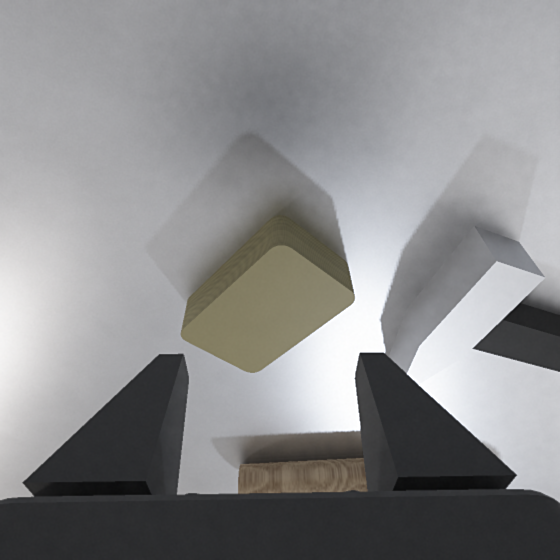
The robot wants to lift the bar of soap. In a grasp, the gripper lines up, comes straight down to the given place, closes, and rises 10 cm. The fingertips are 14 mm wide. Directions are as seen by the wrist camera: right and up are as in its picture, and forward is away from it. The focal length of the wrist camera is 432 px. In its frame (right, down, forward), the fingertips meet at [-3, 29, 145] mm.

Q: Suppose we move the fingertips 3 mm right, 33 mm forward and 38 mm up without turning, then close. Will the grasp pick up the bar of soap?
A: No.

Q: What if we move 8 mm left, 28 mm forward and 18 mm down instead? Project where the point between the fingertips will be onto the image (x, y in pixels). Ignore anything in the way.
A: [252, 394]

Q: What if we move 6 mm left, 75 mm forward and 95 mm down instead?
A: [262, 523]
